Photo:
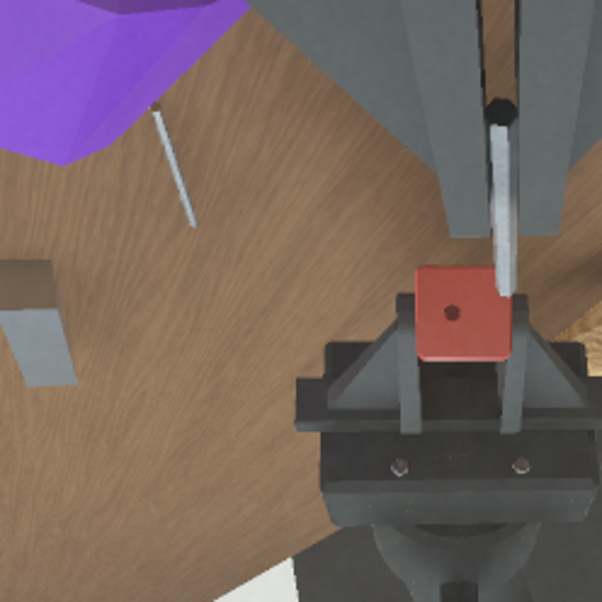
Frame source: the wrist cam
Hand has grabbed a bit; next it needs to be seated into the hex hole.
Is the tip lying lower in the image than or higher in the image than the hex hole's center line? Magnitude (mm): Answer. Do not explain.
Higher, 2.7 mm
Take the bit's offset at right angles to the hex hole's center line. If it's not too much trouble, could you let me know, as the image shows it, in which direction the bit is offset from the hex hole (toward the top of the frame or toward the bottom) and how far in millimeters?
Toward the top of the frame, 2.7 mm
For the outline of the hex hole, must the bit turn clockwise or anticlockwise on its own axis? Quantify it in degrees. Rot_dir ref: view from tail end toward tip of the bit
Can't tell exactly from this view: somewhere between 33° clockwise and 5° anticlockwise. I'd look again from closer, or from another side.
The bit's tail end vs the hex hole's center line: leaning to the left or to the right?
Left
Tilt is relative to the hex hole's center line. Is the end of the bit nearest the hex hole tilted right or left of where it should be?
right
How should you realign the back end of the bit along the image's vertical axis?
Tilt it down
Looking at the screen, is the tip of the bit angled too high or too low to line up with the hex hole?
Too low
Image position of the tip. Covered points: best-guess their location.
[506, 288]
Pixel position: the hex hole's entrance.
[452, 313]
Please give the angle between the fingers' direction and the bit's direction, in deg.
18°
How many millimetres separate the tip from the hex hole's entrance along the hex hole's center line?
Hard to tell when looking along the axis: roughly 29 to 49 mm. A look from the side would help.
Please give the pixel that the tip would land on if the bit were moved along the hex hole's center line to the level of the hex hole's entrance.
[489, 301]
